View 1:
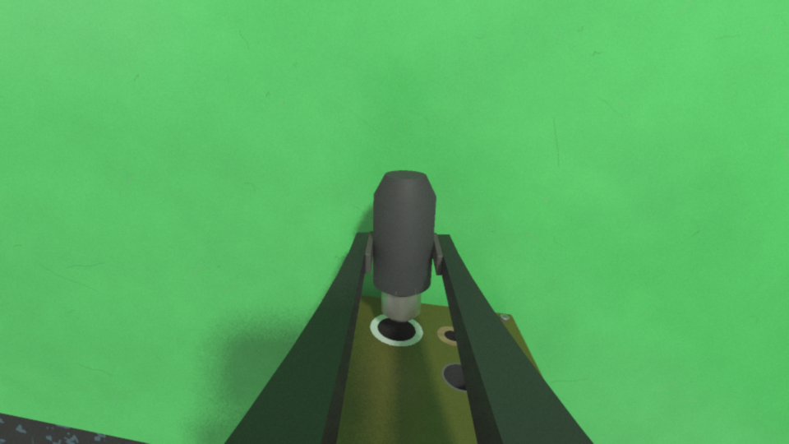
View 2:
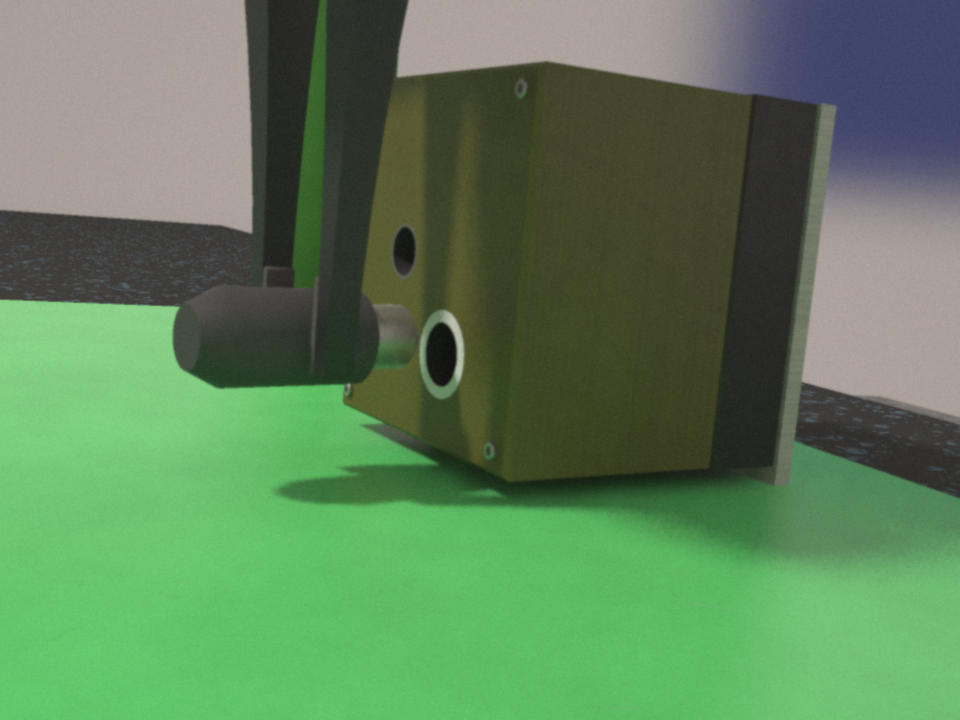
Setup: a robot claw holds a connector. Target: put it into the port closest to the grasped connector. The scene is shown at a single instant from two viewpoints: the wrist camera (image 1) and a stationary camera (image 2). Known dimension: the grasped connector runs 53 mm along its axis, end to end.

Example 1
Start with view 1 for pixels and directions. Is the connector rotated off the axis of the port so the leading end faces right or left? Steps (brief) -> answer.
Leading end at (400, 314)
50 mm back along its center line: (405, 184)
If it were straight, that would be at (422, 185)
The difference has a component of 16.8 px left
At about 3.02 px/mm, that's 16.8 / 3.02 = 5.6 mm
Its rear end leans asin(5.6 / 50) = 6° that way, so its leading end points right
Final answer: Right
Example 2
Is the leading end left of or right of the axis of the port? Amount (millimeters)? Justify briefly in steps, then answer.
Leading end at (400, 314), port at (396, 328)
Gap along the axis ≈ 9.6 mm
Pushed straight in, it lands at (397, 335)
Its miss has a component of 1.6 px right
Scale that way ≈ 2.57 px/mm
Offset = 1.6 / 2.57 = 0.6 mm
Final answer: Right, 0.6 mm
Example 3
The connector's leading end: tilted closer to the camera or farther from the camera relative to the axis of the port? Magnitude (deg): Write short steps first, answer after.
If it were straight, the connector would be seen about 57° from end-on
It's seen about 56° from end-on
Its rear end leans 57 - 56 = 1° closer to the camera, so its leading end points farther from the camera
Final answer: Farther, 1 degree
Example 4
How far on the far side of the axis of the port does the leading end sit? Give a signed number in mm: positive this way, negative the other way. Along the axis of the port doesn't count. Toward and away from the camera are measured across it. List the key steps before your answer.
View 1: leading end at (400, 314), port at (396, 328)
View 2: leading end at (405, 336), port at (441, 354)
Let g be the gap along the axis, d the offset away from view 1's camera, and s the offset to the right in view 1
s ≈ 0.6 mm
In view 1 it looks 5.5 mm out along the axis: 0.82 g + 0.58 d = 5.5
In view 2 it looks -4.0 mm across the axis (down is positive): 0.97 d - 0.25 s = -4.0
Solving: g = 9.5 mm, d = -4.0 mm
Final answer: -4.0
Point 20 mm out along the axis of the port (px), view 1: (403, 284)
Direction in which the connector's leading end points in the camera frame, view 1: [-0.02, 0.94, 0.34]
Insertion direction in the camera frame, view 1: [-0.14, 0.93, 0.33]
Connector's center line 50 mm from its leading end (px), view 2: (201, 337)
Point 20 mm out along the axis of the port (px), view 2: (363, 354)
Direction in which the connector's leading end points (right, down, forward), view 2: [0.79, -0.01, 0.62]
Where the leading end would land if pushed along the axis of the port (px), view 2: (442, 337)
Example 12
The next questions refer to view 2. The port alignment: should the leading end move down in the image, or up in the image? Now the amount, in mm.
Down, 4.0 mm
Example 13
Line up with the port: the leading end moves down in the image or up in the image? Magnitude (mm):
Down, 4.0 mm
